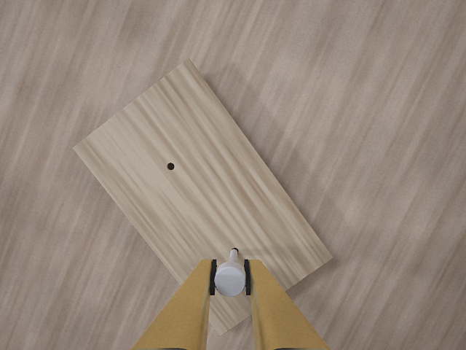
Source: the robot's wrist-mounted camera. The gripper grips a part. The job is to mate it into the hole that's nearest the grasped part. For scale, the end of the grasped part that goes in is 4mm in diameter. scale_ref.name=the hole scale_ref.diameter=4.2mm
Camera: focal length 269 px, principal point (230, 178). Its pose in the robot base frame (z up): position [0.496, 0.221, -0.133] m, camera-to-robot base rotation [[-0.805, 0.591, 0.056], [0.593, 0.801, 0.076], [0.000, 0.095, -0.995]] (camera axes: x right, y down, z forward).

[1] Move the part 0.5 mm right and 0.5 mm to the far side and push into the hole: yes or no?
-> No. That move goes the wrong way. Swing the part's rear end 4 degrees right, pivoting on its leading end. Move the part 0.5 mm right and 0.5 mm to the near side. Then push it straight in.
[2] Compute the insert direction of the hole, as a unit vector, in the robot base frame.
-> [0.00, 0.00, -1.00]
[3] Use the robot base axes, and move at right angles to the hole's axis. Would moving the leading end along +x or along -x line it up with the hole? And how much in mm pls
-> 0.7 mm -x
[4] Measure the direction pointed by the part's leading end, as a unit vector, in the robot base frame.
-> [-0.05, 0.04, -1.00]
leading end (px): (234, 252)
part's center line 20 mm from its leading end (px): (232, 267)
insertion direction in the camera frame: [0.00, -0.09, 1.00]
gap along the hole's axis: 0.3 mm
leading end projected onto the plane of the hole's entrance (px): (234, 252)
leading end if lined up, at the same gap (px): (234, 251)
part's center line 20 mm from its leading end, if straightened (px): (234, 267)
